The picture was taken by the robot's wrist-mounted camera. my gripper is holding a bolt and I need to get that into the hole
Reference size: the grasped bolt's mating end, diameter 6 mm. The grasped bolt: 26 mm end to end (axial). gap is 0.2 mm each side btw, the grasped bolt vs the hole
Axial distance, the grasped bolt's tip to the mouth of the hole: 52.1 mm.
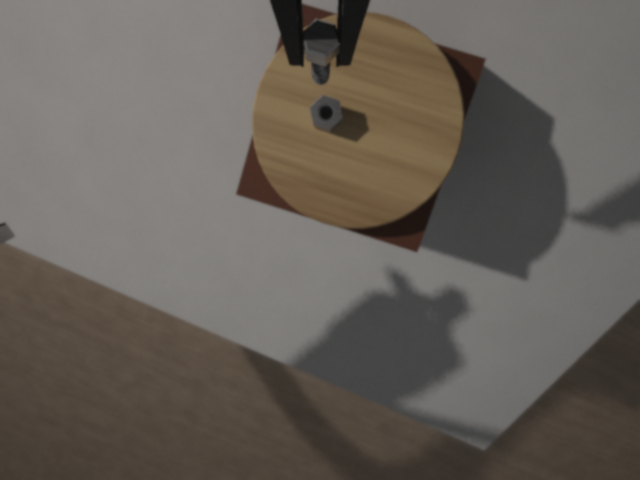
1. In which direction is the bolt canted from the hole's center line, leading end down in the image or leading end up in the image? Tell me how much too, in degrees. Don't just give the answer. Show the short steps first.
Leading end at x=320, y=76
20 mm back along its center line: x=320, y=48
If it were straight, that would be at x=315, y=56
The difference has a component of 8.6 px up in the image
At about 3.73 px/mm, that's 8.6 / 3.73 = 2.3 mm
Its rear end leans asin(2.3 / 20) = 7° that way, so its leading end points down in the image
Answer: Down, 7 deg
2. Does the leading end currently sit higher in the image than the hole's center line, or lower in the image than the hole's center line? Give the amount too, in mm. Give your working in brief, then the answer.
Leading end at x=320, y=76, hole at x=326, y=112
Gap along the axis ≈ 52.1 mm
Pushed straight in, it lands at x=329, y=107
Its miss has a component of 4.5 px up in the image
Scale that way ≈ 2.25 px/mm
Offset = 4.5 / 2.25 = 2.0 mm
Answer: Higher, 2.0 mm
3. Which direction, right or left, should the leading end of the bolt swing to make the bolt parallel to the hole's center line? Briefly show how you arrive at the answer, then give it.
Leading end at x=320, y=76
20 mm back along its center line: x=320, y=48
If it were straight, that would be at x=315, y=56
The difference has a component of 5.5 px right
At about 3.54 px/mm, that's 5.5 / 3.54 = 1.6 mm
Its rear end leans asin(1.6 / 20) = 5° that way, so its leading end points left
Answer: Right
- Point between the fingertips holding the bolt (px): x=319, y=59
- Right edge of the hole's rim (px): x=333, y=112
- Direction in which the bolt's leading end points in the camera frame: [0.00, -0.01, 1.00]
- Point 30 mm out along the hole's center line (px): x=321, y=97
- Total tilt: 8 deg
